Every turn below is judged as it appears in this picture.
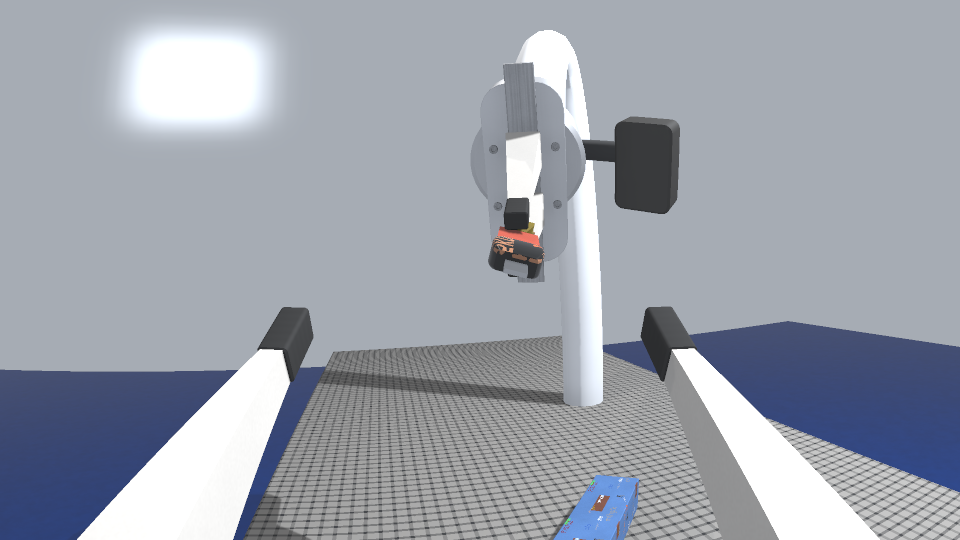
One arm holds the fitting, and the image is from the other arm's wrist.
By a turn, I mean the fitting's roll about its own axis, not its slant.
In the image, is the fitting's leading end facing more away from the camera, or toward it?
toward
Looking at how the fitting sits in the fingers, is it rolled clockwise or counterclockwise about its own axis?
clockwise
